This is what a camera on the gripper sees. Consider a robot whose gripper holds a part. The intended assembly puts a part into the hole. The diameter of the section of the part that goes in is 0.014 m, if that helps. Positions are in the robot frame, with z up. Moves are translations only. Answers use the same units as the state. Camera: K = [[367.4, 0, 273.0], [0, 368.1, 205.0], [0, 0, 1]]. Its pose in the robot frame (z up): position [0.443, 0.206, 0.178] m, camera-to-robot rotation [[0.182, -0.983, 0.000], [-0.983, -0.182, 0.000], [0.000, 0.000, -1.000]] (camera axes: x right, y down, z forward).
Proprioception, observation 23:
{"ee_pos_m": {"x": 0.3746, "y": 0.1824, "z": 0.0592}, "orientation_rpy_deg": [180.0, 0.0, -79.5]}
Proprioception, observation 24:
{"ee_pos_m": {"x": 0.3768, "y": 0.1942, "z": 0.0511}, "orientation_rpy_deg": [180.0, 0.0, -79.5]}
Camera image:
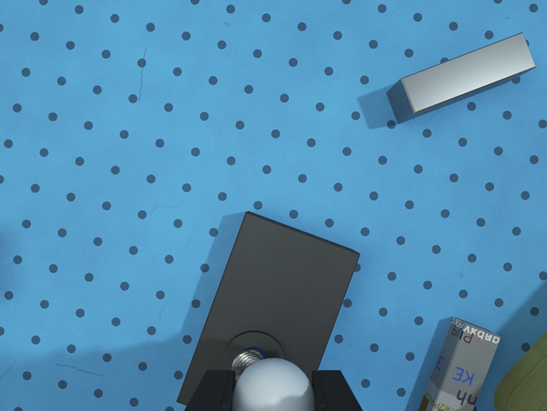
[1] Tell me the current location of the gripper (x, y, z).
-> {"x": 0.3768, "y": 0.1942, "z": 0.0511}
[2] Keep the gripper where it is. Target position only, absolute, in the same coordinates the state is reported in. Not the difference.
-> {"x": 0.3768, "y": 0.1942, "z": 0.0511}
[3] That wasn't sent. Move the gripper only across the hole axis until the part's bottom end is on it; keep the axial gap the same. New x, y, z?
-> {"x": 0.3745, "y": 0.1916, "z": 0.0511}
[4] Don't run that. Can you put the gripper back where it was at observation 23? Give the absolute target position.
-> {"x": 0.3746, "y": 0.1824, "z": 0.0592}
